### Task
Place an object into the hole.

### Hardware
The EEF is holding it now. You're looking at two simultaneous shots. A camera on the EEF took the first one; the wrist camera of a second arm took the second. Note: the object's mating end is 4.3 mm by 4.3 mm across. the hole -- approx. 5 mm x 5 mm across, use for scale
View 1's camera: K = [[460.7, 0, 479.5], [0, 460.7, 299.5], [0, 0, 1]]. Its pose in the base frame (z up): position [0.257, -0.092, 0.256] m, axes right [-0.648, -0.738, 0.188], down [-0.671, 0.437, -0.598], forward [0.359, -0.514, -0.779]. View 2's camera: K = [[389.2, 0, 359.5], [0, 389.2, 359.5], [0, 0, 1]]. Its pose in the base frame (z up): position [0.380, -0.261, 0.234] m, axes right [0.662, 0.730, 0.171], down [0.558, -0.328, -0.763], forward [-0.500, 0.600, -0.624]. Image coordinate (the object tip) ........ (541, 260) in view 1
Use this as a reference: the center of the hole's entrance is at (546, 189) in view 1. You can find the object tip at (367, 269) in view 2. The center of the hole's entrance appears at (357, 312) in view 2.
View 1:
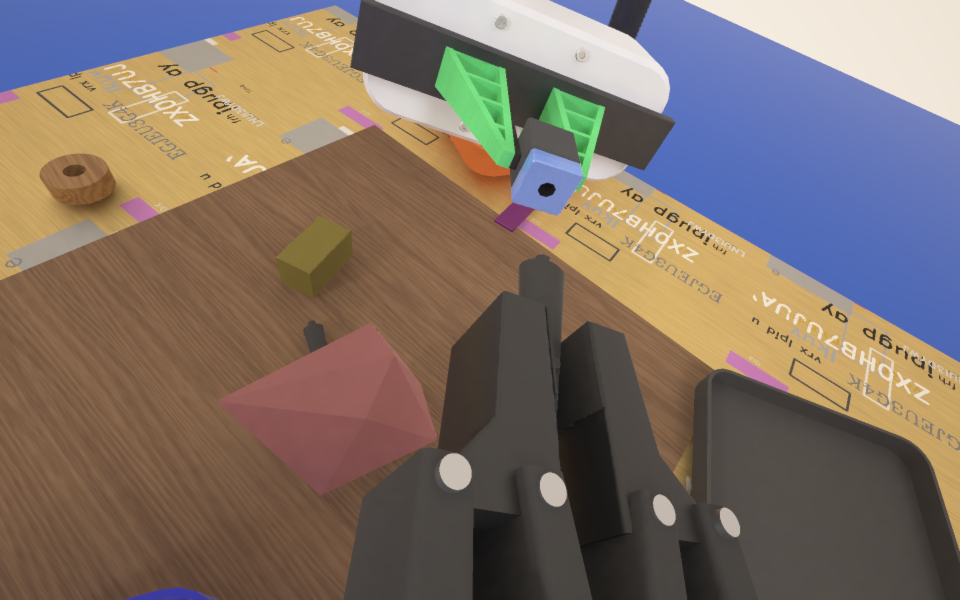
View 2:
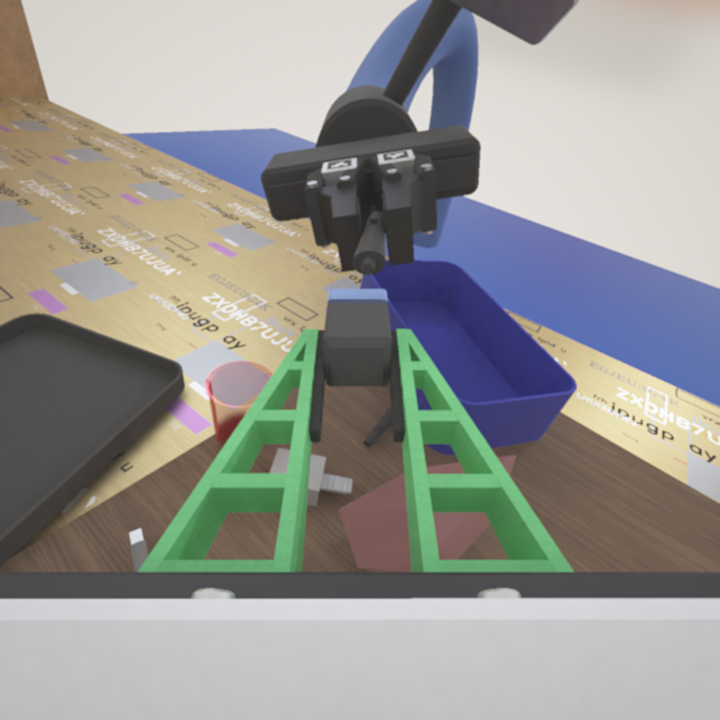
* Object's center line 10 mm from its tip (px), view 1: (541, 289)
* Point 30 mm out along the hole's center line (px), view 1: (556, 264)
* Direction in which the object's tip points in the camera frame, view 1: [0.10, -0.75, 0.65]
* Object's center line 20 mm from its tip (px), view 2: (372, 245)
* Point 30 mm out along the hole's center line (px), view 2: (357, 264)
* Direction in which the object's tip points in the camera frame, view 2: [-0.10, 0.64, -0.76]
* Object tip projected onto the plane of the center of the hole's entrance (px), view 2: (369, 315)
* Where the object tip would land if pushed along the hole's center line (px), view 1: (534, 189)

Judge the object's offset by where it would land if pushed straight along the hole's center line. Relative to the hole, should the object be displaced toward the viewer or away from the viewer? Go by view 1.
Away from the viewer

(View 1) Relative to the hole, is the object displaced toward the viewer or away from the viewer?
Toward the viewer

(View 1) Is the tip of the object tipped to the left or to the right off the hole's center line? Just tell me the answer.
Right

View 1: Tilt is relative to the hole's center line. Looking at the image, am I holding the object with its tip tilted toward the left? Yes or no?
No

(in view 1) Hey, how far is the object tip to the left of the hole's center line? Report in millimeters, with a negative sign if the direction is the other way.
3.6

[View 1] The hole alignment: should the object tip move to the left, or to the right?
Right

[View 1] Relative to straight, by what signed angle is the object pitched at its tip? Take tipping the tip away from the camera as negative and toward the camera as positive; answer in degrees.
-3°

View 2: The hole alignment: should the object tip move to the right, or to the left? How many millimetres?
3.5 mm left
